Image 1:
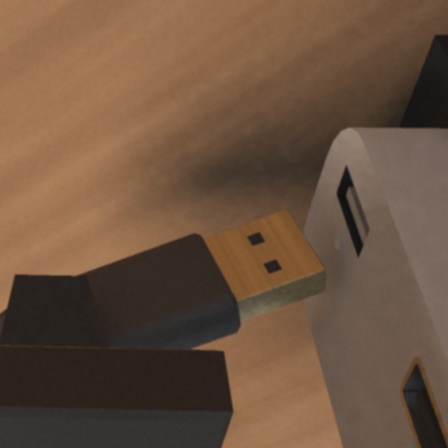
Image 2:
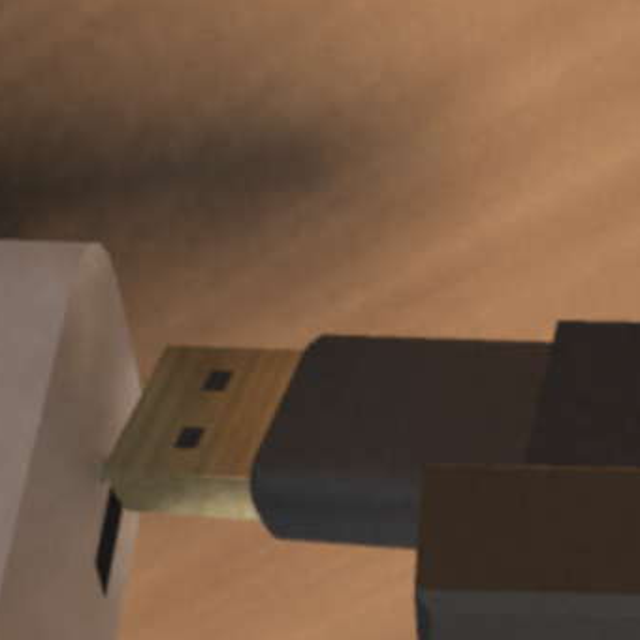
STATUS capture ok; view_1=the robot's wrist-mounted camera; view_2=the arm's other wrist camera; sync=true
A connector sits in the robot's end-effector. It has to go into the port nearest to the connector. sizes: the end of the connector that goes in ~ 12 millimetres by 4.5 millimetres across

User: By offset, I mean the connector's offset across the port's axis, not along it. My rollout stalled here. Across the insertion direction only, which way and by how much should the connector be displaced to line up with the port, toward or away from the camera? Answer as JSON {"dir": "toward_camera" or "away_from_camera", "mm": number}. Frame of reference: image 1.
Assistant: {"dir": "toward_camera", "mm": 6.7}

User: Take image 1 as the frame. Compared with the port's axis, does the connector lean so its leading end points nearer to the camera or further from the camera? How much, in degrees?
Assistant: 0.4° nearer

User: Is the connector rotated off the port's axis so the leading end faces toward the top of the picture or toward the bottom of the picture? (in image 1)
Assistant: up

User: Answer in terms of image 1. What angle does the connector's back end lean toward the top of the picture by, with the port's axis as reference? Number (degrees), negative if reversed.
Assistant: -20.5

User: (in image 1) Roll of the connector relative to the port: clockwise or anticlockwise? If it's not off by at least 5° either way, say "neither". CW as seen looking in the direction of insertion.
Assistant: neither

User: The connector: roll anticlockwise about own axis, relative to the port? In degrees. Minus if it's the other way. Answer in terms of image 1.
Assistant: -1.8

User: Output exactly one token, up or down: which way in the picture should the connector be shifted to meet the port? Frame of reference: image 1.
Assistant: up

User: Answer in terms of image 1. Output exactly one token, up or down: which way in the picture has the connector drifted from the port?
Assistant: down

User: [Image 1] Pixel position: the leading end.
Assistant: [306, 249]

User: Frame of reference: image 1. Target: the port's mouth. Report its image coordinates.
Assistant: [352, 210]

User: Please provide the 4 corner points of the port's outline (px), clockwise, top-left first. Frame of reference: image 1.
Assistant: [346, 163], [370, 229], [358, 259], [335, 193]

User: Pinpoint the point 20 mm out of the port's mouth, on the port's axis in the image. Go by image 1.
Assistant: [189, 208]

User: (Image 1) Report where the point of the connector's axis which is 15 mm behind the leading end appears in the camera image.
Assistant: [197, 288]

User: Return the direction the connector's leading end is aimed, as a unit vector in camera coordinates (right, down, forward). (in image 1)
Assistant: [0.94, -0.34, -0.05]

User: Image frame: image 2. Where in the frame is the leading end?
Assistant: [145, 426]

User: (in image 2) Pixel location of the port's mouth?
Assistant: [113, 513]

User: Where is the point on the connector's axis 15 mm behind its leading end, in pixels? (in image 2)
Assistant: [334, 436]

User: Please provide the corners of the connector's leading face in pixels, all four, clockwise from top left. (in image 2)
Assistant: [165, 343], [188, 385], [124, 512], [98, 471]

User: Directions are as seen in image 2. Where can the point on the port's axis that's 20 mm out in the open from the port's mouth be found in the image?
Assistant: [385, 522]

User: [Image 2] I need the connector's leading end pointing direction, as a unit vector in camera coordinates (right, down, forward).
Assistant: [-0.93, -0.05, 0.36]

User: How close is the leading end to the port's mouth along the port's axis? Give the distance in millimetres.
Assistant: 3.3 mm

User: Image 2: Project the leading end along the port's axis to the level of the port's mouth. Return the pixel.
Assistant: [99, 425]

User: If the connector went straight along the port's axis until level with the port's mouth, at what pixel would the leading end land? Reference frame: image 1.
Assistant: [331, 249]
